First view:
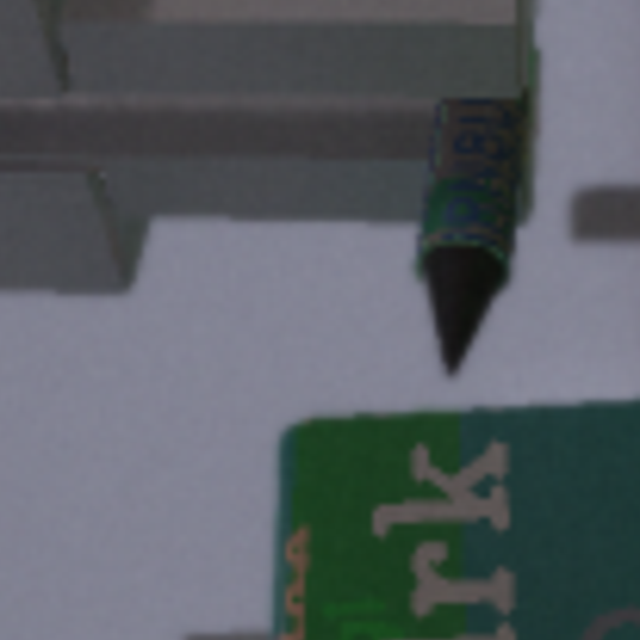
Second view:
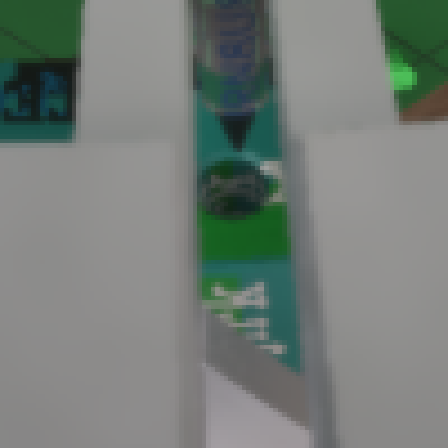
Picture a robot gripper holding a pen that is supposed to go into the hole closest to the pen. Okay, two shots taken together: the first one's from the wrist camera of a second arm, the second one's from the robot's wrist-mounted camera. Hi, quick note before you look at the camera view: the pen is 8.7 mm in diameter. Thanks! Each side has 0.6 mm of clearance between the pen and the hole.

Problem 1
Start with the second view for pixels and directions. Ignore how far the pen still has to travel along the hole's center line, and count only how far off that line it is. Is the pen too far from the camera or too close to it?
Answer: Too close to the camera, by 1.0 mm.
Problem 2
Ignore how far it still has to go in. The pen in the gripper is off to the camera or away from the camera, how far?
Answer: To the camera, 1.0 mm.
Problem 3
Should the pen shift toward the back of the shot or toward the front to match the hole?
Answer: Toward the back
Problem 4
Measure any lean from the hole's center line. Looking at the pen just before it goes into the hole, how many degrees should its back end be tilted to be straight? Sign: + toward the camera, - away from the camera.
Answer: +6°
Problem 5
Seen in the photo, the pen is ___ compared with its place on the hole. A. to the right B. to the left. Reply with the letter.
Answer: A
